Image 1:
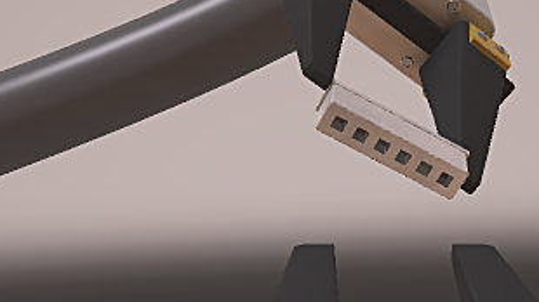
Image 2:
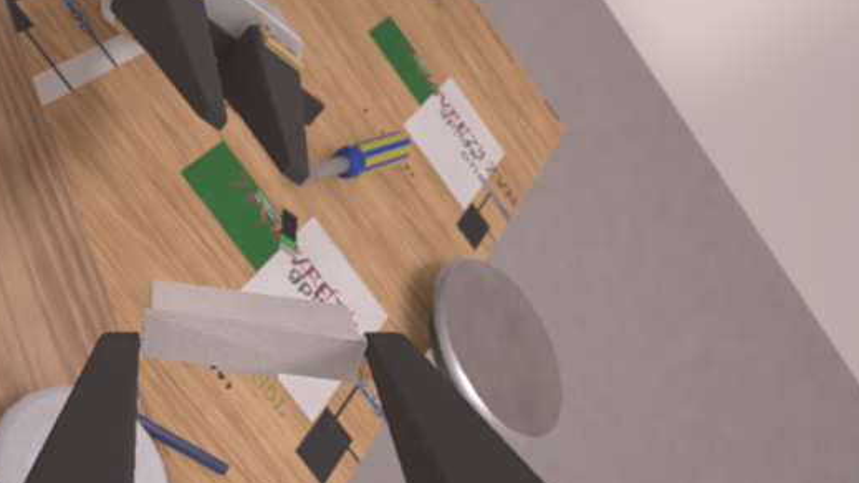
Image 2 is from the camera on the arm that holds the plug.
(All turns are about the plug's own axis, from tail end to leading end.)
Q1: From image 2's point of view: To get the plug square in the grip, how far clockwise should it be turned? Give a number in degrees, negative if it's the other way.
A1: -8

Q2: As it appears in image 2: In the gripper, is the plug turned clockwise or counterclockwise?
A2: clockwise
